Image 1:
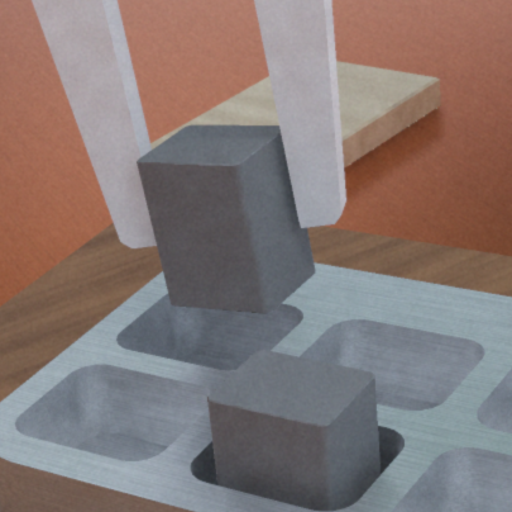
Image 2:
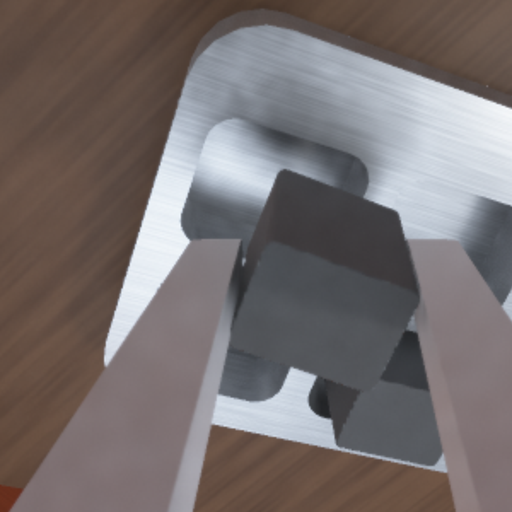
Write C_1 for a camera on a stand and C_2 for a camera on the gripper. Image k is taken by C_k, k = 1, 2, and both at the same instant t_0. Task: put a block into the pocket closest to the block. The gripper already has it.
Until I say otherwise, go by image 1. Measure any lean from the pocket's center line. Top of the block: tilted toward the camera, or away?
Away
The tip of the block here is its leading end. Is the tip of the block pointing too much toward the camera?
Yes
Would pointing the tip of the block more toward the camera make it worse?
Yes
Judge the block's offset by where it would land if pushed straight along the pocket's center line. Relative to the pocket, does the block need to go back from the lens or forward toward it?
Back from the lens, 4 mm.
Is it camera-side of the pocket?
Yes.
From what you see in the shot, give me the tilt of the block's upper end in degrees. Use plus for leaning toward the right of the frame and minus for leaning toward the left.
-6°
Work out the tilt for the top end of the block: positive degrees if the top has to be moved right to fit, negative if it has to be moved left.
+6°
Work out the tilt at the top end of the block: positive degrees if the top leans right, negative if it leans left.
-6°
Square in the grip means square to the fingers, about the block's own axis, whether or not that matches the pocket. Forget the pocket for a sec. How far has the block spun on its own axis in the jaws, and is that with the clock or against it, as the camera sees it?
22 degrees with the clock
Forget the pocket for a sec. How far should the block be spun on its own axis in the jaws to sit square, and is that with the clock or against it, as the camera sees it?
22 degrees against the clock
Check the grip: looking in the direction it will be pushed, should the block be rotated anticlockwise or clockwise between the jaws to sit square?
It should be rotated anticlockwise between the jaws.
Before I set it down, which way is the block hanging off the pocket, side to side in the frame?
Right
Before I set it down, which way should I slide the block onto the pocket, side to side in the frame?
Left
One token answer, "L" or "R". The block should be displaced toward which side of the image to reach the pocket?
L
